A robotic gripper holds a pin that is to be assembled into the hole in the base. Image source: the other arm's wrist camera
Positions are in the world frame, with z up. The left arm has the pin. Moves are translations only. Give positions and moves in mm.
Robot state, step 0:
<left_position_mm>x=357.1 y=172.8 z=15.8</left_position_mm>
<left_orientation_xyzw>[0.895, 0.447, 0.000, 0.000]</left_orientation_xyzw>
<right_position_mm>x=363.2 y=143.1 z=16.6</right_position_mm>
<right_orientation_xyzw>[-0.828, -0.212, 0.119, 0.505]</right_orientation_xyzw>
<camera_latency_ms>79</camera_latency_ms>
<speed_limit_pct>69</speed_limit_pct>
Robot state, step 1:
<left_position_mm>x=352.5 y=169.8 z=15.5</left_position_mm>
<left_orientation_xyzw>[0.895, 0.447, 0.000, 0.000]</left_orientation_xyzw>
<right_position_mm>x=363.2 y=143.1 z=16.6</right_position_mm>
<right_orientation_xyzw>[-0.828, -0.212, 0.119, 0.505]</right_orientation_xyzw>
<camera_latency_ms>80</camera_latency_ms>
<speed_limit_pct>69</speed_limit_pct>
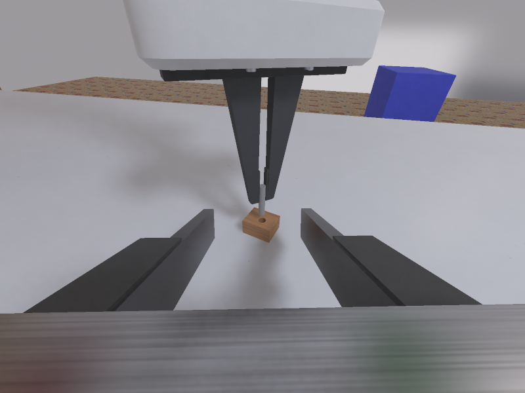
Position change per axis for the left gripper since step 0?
x=-4.6 y=-3.0 z=-0.3
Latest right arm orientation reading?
[-0.828, -0.212, 0.119, 0.505]
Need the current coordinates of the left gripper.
x=352.5 y=169.8 z=15.5
